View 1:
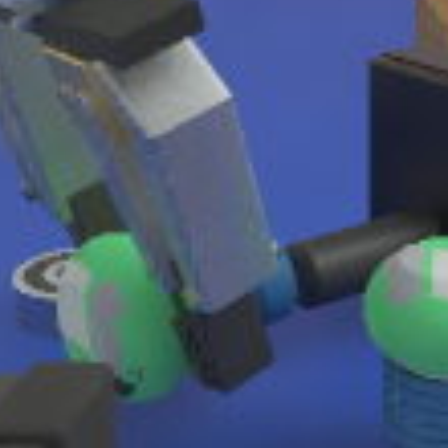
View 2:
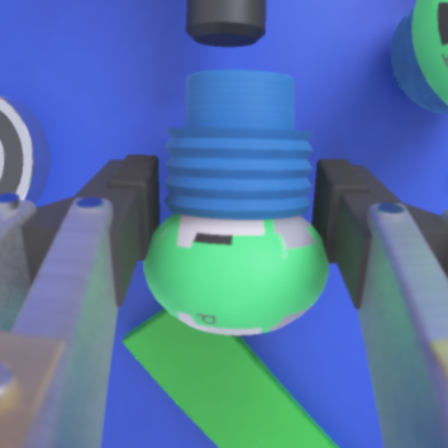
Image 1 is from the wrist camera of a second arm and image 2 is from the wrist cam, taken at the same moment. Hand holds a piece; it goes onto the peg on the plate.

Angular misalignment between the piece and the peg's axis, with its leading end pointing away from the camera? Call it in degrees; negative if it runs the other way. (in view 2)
0
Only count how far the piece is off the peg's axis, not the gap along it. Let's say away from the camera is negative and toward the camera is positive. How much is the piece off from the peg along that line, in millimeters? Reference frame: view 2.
+4 mm
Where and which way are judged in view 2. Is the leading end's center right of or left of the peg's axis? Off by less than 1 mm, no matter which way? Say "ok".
right
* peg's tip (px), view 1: (293, 278)
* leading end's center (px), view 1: (271, 275)
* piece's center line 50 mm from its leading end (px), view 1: (86, 330)
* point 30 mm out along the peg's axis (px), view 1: (192, 308)
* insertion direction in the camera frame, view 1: [0.77, -0.27, 0.58]
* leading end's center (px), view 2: (240, 78)
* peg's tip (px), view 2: (225, 40)
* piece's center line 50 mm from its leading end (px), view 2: (235, 308)
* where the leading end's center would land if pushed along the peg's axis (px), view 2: (241, 36)
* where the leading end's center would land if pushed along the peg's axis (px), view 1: (301, 267)
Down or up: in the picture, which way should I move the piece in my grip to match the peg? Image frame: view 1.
down
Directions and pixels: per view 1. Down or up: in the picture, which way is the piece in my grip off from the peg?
up
